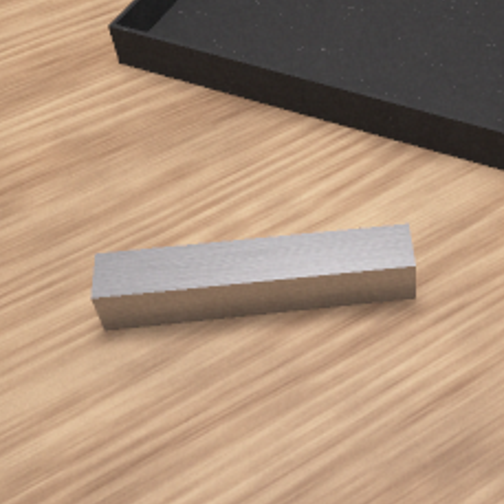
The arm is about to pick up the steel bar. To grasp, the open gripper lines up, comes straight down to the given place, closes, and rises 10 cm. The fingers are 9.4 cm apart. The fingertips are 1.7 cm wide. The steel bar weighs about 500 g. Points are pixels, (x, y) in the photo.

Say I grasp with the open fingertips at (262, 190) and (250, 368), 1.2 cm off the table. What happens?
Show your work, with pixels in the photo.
Way in: clear.
The fingers overlap it by 1.0 cm from their tips.
Width at the pads: 2.3 cm
Once gripped, the pads press on it head-on.
Weight: about 500 g
Center of mass: (258, 276), 0.1 cm horizontally from the middle of where it's gripped
The pads can hold that.
Answer: It's held firmly, and lifts cleanly.
